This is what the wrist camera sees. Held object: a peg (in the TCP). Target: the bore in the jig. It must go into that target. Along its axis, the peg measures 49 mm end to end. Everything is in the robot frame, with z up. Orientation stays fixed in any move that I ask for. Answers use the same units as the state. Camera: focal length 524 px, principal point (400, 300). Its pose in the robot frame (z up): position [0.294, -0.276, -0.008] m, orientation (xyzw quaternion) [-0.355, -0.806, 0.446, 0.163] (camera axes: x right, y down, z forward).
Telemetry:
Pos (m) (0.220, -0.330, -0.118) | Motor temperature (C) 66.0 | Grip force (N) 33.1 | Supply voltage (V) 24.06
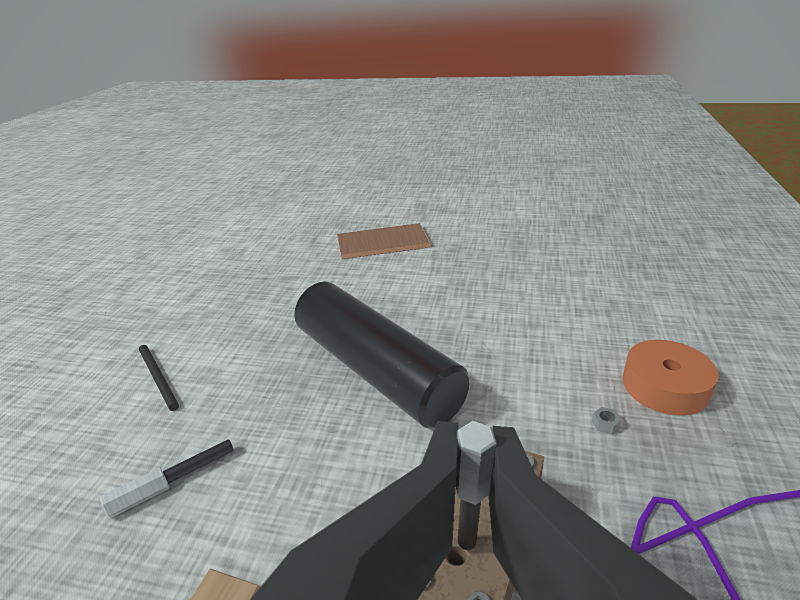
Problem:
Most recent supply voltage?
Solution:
24.06 V
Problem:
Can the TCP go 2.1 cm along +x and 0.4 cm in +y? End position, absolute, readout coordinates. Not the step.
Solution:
(0.241, -0.326, -0.118)
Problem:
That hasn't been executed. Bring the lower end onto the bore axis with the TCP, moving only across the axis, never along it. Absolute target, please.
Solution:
(0.224, -0.330, -0.118)
